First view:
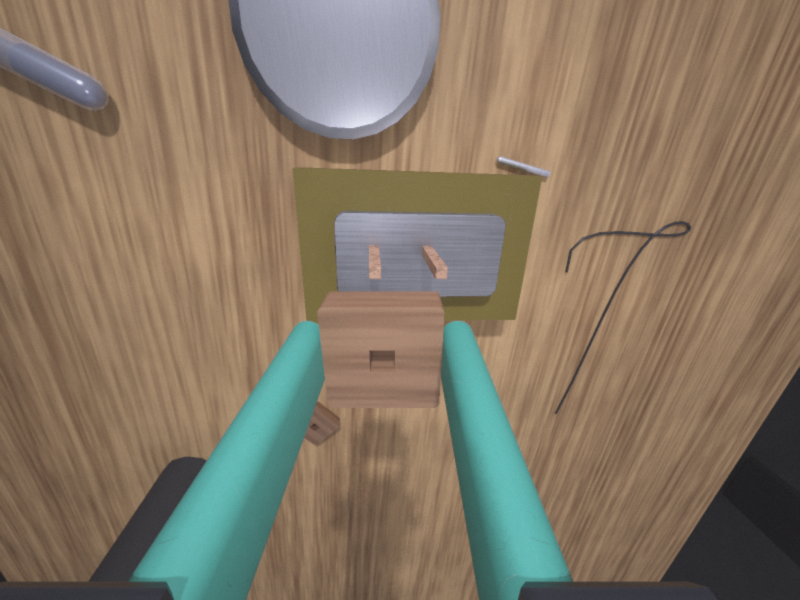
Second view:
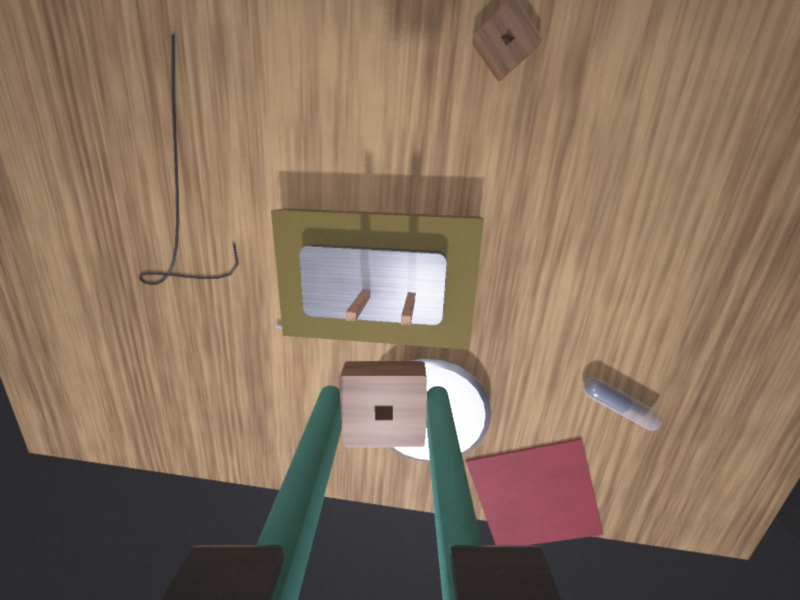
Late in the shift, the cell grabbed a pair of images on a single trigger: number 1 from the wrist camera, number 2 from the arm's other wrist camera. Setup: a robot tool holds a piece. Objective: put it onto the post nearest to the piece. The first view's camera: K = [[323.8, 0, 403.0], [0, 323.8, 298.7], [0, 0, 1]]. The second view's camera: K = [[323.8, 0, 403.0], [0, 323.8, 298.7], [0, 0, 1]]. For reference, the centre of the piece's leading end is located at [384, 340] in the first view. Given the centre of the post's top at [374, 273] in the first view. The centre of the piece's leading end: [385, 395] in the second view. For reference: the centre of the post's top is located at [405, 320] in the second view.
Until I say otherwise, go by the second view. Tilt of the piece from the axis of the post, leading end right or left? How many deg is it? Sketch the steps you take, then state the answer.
Leading end at [385, 395]
10 mm back along its center line: [384, 410]
If it were straight, that would be at [381, 410]
The difference has a component of 2.3 px right
At about 2.46 px/mm, that's 2.3 / 2.46 = 0.9 mm
Its tail end leans asin(0.9 / 10) = 5° that way, so its leading end points left
=> left, 5 degrees

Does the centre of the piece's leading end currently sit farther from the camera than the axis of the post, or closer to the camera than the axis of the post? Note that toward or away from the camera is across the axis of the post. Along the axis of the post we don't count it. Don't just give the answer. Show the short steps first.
The second view: leading end at [385, 395], post at [405, 320]
The first view: leading end at [384, 340], post at [374, 273]
Let g be the gap along the axis, d the offset away from the second view's camera, and s the offset to the right in the second view
s ≈ -1.2 mm
In the second view it looks 34.0 mm out along the axis: 0.39 g + 0.92 d + 0.01 s = 34.0
In the first view it looks 21.5 mm out along the axis: 0.32 g - 0.92 d - 0.21 s = 21.5
Solving: g = 77.8 mm, d = 4.0 mm
=> farther

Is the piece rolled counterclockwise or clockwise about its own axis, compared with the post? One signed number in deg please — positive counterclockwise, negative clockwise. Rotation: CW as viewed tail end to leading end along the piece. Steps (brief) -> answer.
Across its leading end, its midline runs from [346, 395] to [424, 395]
Matched to the post, that would run from [346, 394] to [424, 396]
So it's rolled about 2° counterclockwise
=> 2

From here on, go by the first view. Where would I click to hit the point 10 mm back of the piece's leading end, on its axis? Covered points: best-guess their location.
[382, 357]

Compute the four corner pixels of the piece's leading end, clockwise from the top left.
[326, 291], [440, 291], [435, 383], [335, 383]

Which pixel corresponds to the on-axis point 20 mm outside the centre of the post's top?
[375, 286]

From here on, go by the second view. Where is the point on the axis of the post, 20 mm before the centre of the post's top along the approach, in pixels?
[403, 332]

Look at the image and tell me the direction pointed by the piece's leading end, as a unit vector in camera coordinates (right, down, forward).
[0.00, -0.32, 0.95]

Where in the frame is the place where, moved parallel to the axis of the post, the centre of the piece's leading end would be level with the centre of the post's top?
[402, 324]

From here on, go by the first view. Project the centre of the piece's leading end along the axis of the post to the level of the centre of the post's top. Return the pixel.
[378, 267]
